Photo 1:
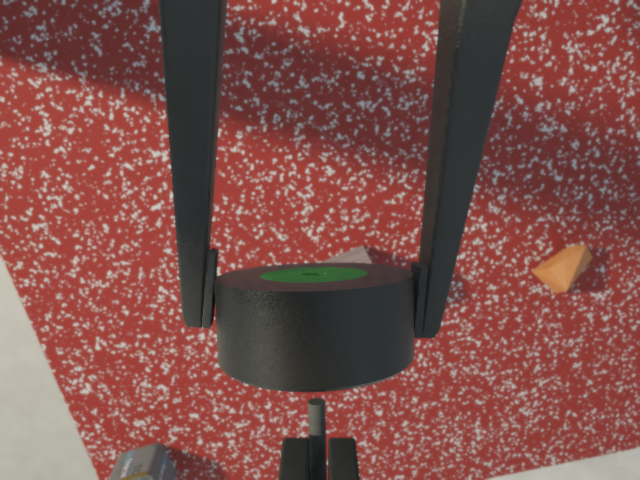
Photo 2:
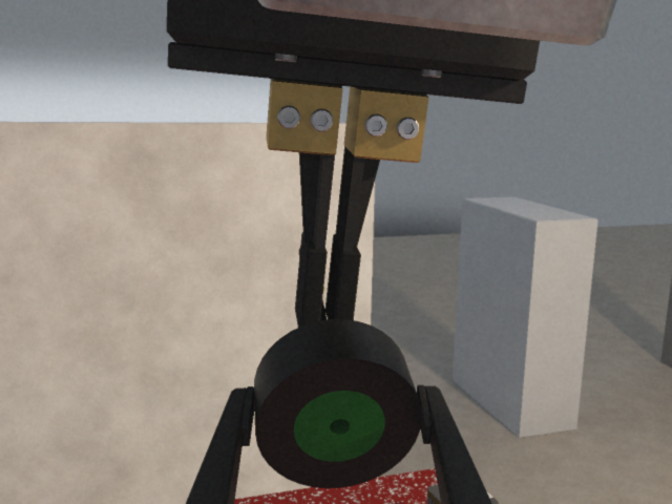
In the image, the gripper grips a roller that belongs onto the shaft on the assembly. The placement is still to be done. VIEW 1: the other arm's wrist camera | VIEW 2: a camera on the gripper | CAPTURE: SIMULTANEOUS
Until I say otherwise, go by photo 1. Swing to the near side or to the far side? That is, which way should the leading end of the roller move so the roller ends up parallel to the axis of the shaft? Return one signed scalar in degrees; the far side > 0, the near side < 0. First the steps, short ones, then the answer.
Leading end at (316, 355)
10 mm back along its center line: (314, 306)
If it were straight, that would be at (315, 306)
The difference has a component of 0.1 px to the far side
At about 1.11 px/mm, that's 0.1 / 1.11 = 0.1 mm
Its back end leans asin(0.1 / 10) = 1° that way, so its leading end points to the near side
Final answer: 1

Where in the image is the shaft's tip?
(316, 401)

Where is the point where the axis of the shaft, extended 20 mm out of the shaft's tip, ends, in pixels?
(314, 303)

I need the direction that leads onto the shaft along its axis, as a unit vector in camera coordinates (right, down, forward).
[0.02, 1.00, 0.08]

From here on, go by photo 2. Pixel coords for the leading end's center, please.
(331, 381)

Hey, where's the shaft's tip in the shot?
(328, 358)

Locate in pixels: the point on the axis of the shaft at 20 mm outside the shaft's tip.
(337, 408)

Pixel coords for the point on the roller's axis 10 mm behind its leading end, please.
(336, 408)

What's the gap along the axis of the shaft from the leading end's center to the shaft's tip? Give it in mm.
9.3 mm

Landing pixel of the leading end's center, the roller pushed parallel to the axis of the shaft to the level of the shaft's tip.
(327, 360)

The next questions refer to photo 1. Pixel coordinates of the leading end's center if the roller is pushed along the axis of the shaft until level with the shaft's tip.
(317, 400)
